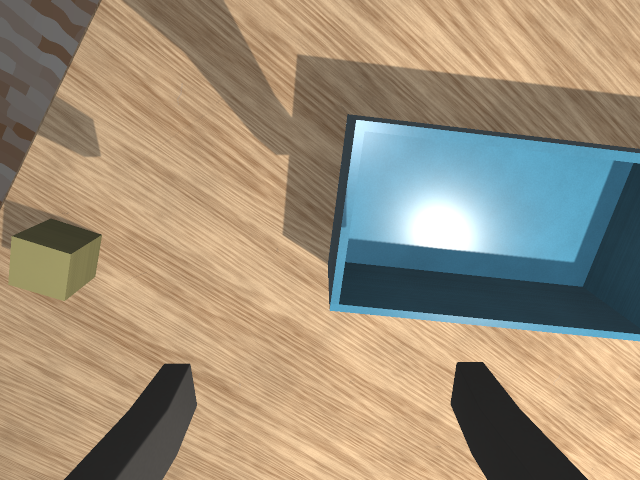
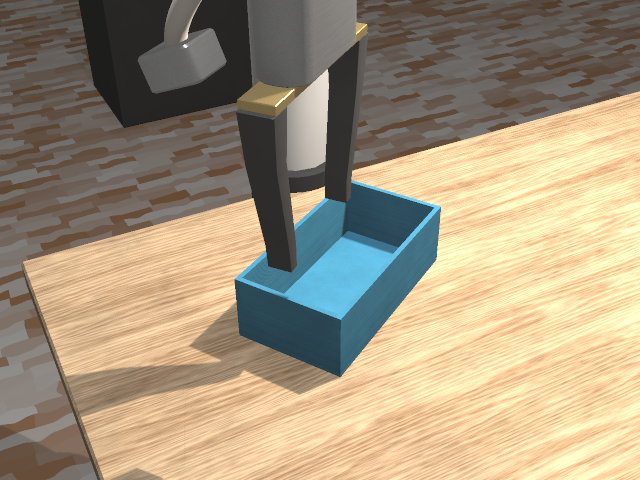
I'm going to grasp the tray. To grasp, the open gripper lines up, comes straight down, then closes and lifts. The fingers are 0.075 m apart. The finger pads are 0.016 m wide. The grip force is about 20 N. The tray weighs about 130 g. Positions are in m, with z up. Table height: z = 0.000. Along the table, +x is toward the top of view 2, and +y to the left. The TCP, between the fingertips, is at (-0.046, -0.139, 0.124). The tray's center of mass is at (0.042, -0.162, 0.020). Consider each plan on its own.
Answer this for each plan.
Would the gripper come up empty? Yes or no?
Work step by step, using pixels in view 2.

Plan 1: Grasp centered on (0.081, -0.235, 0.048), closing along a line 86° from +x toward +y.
Open fingertips: (386, 217) and (479, 219)
Their height above the table: 0.048 m
Way in: clear.
The fingers overlap it by 0.006 m from their tips.
Width at the pads: 0.011 m
Once gripped, the pads press on it head-on.
Weight: about 130 g
Center of mass: (343, 275), 0.083 m horizontally from the middle of where it's gripped
The pads can hold that.
Answer: No

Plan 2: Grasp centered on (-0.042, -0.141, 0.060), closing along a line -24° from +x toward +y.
Open fingertips: (292, 337) and (338, 273)
Their height above the table: 0.060 m
Way in: clear.
Between the pads: nothing. They close 0.007 m short of it.
Answer: Yes

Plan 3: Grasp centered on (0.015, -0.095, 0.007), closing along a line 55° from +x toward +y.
Open fingertips: (222, 293) and (297, 328)
Their height above the table: 0.007 m
Way in: clear.
The fingers overlap it by 0.046 m from their tips.
Width at the pads: 0.004 m
Once gripped, the pads press on it head-on.
Weight: about 130 g
Center of mass: (343, 275), 0.072 m horizontally from the middle of where it's gripped
The pads can hold that.
Answer: No

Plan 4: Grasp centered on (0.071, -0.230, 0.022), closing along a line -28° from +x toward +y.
Open fingertips: (408, 276) and (443, 229)
Their height above the table: 0.022 m
Way in: a finger hits the tray at (399, 246).
Answer: Yes

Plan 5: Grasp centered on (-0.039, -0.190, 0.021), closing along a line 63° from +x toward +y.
Open fingertips: (339, 328) and (436, 360)
Their height above the table: 0.021 m
Way in: clear.
The fingers overlap it by 0.033 m from their tips.
Width at the pads: 0.004 m
Once gripped, the pads press on it head-on.
Weight: about 130 g
Center of mass: (343, 275), 0.070 m horizontally from the middle of where it's gripped
The pads can hold that.
Answer: No

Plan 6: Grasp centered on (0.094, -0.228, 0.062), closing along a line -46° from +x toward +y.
Open fingertips: (393, 212) and (453, 178)
Their height above the table: 0.062 m
Way in: clear.
Between the pads: nothing. They close 0.008 m short of it.
Answer: Yes
